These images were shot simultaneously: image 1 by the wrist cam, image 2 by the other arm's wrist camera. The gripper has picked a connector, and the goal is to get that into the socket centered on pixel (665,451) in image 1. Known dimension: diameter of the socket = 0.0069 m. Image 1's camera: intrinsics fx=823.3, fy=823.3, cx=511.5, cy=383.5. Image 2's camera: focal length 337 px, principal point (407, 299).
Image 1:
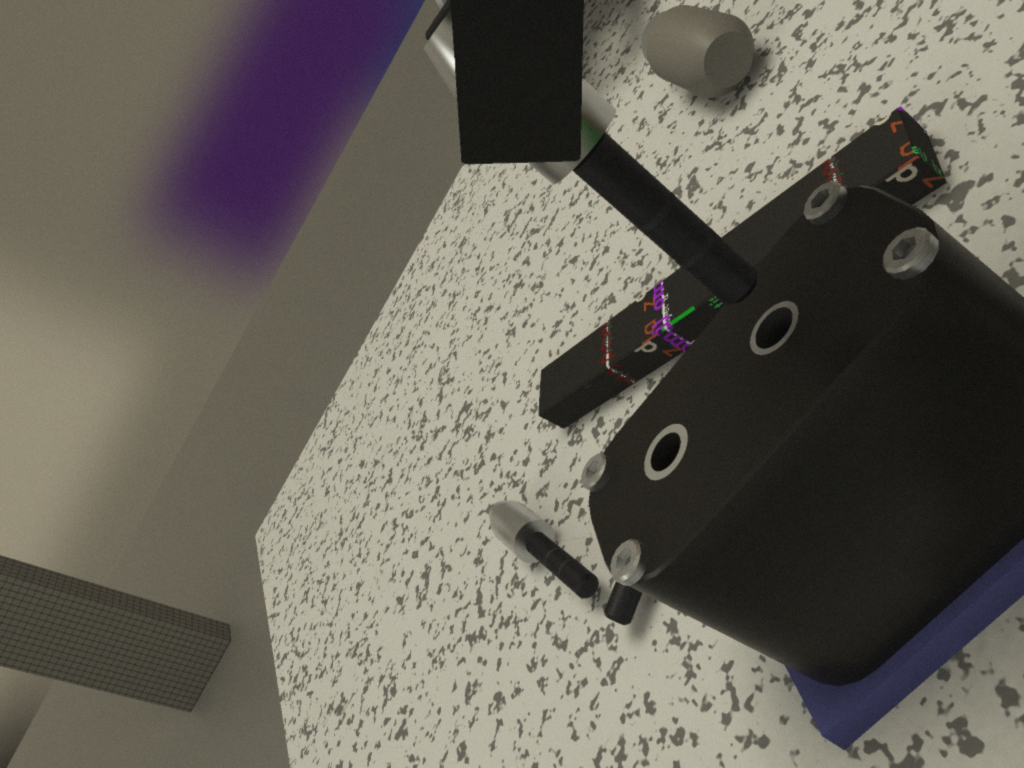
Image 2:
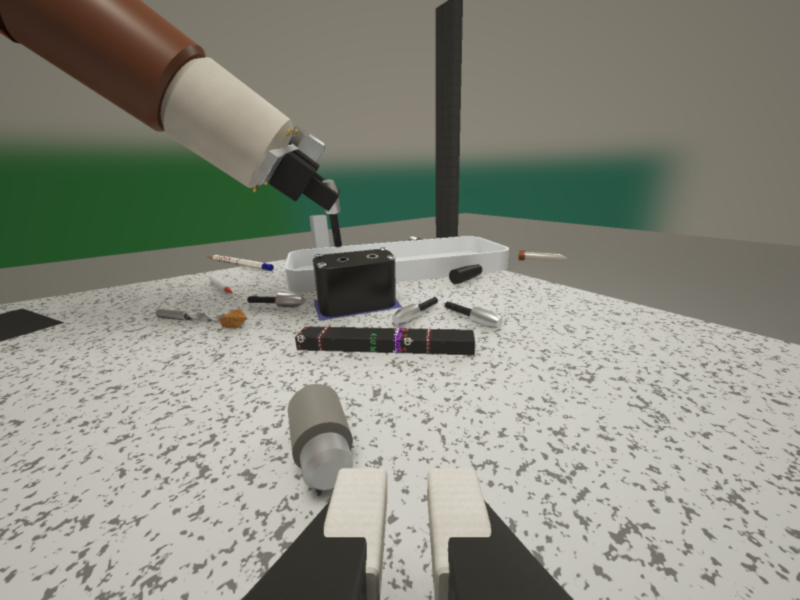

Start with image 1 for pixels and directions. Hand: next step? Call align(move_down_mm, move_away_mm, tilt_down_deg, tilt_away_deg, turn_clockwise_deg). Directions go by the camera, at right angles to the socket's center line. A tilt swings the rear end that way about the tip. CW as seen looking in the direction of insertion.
align(26.0, 9.6, 6, -6, 0)
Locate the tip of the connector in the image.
(744, 290)
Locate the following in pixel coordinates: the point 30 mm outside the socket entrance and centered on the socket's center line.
(511, 360)
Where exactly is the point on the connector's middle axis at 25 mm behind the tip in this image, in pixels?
(611, 172)
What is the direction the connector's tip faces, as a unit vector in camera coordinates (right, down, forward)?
[0.76, 0.59, 0.26]
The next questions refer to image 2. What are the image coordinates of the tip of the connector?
(338, 246)
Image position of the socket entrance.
(372, 256)
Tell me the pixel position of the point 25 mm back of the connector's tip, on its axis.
(333, 217)
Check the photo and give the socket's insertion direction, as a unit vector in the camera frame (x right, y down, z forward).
[-0.01, 0.89, 0.45]
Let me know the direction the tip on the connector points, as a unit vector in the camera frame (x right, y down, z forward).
[0.03, 0.82, 0.57]
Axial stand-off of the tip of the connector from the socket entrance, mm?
10.2 mm
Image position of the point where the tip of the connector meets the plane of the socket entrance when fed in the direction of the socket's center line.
(339, 258)
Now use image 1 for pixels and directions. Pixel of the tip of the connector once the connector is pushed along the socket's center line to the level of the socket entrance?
(795, 327)
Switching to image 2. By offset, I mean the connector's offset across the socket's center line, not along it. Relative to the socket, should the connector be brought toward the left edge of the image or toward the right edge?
It should be brought toward the right edge.
